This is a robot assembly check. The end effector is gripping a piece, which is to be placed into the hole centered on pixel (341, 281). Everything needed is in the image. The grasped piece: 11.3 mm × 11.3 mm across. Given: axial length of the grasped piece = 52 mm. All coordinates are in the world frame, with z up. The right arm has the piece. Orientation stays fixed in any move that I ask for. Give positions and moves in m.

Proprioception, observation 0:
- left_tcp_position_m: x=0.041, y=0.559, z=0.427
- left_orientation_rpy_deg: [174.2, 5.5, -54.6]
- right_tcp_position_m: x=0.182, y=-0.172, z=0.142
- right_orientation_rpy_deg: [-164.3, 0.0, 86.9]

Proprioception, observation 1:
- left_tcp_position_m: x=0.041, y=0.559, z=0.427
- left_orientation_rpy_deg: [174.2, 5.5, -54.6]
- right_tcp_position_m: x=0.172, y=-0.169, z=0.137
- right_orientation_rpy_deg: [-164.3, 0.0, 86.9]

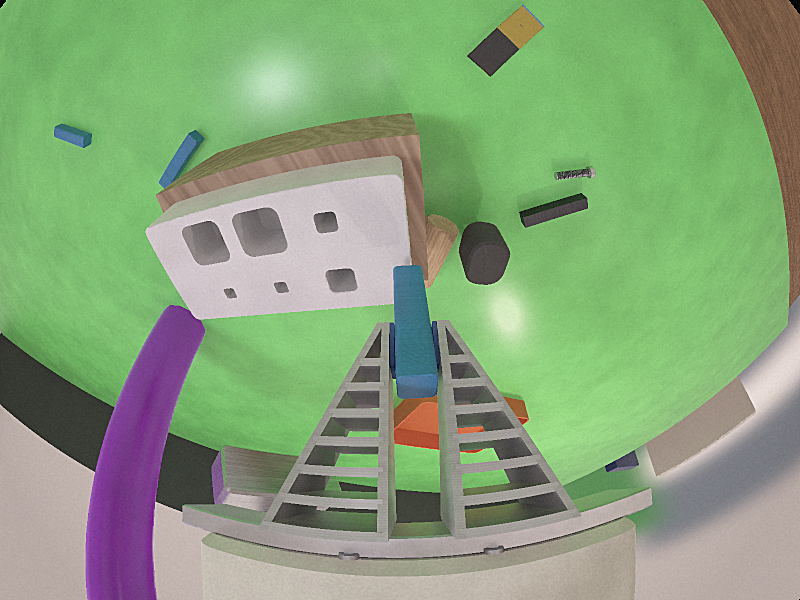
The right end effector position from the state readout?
x=0.172, y=-0.169, z=0.137
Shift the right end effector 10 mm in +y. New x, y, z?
x=0.172, y=-0.159, z=0.137
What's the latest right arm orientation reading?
[-164.3, 0.0, 86.9]
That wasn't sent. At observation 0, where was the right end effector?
x=0.182, y=-0.172, z=0.142
